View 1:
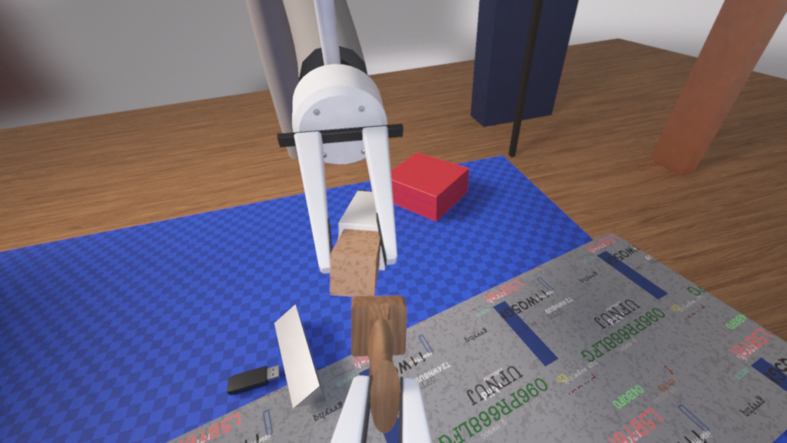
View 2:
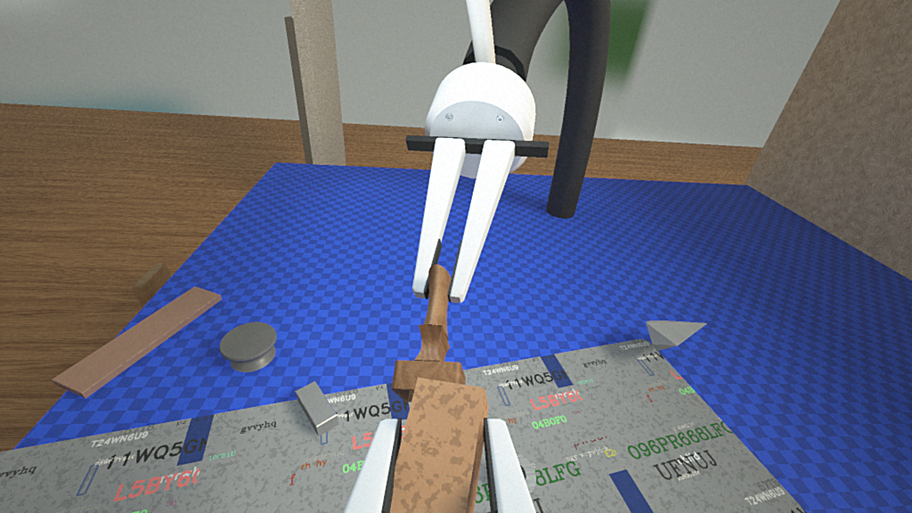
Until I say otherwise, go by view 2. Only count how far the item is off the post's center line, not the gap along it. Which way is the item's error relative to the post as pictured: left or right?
Left
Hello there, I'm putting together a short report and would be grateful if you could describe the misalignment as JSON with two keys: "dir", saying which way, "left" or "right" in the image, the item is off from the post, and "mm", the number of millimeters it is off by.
{"dir": "left", "mm": 9.9}
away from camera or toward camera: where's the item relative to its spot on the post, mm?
away from camera, 26.7 mm
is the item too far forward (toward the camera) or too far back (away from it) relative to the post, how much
too far back, 26.7 mm
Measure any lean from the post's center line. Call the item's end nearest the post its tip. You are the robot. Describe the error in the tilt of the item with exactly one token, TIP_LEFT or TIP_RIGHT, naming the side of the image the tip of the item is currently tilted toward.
TIP_RIGHT
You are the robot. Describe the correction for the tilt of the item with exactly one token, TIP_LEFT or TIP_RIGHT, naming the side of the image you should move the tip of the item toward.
TIP_LEFT
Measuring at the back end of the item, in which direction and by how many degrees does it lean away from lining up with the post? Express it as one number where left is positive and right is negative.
+8°
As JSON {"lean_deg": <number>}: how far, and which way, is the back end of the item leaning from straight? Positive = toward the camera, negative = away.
{"lean_deg": 4}
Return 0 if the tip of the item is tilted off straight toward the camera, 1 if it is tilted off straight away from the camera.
1
